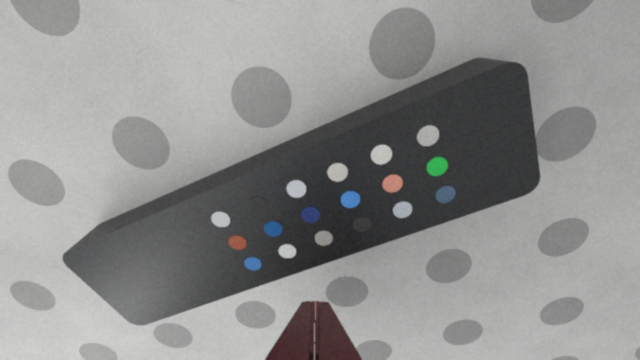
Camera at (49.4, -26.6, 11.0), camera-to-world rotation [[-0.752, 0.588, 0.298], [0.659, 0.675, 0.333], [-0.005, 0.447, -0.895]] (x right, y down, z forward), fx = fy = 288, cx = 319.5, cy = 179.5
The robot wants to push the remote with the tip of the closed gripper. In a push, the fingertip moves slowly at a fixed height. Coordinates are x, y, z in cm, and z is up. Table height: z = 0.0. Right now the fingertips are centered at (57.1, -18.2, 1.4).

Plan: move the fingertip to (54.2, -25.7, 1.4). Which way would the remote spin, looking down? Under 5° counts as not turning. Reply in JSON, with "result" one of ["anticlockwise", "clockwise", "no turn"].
{"result": "clockwise"}
